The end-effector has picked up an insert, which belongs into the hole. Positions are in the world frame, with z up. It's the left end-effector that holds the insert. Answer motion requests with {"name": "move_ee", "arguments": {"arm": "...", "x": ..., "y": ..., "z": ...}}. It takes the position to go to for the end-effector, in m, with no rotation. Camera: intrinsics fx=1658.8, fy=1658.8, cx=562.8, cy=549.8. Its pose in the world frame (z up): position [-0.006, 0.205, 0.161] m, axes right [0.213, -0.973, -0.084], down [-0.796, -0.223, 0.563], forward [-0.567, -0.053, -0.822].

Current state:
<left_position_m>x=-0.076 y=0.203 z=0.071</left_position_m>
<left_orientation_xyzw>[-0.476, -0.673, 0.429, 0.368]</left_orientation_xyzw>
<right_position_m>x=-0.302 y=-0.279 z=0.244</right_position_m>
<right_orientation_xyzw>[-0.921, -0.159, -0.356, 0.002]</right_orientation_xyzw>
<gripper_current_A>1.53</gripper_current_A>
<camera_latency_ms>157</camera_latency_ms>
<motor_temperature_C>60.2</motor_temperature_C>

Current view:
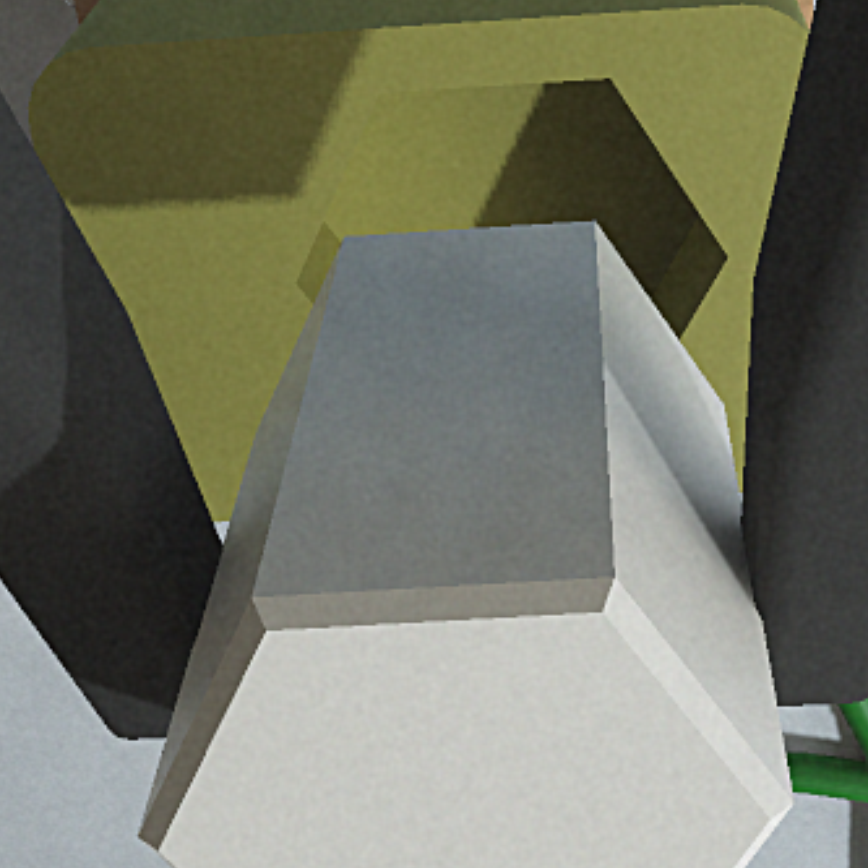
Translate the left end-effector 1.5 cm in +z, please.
{"name": "move_ee", "arguments": {"arm": "left", "x": -0.076, "y": 0.203, "z": 0.086}}

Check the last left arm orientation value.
[-0.476, -0.673, 0.429, 0.368]

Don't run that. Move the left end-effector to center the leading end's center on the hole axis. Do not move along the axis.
{"name": "move_ee", "arguments": {"arm": "left", "x": -0.076, "y": 0.202, "z": 0.071}}
